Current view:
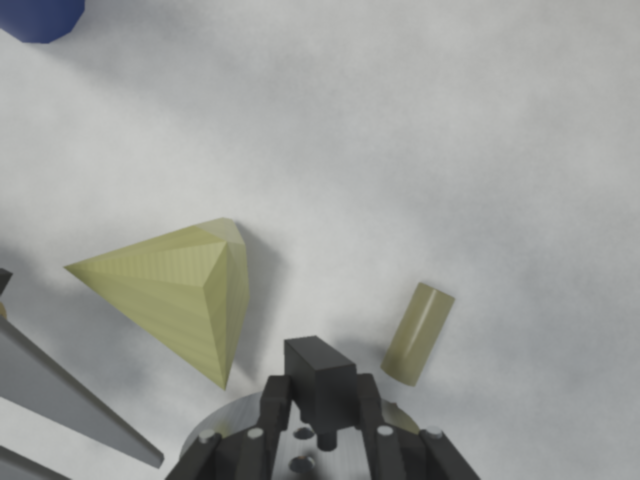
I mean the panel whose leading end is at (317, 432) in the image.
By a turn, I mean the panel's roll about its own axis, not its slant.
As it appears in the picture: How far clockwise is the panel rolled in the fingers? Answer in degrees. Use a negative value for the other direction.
-21
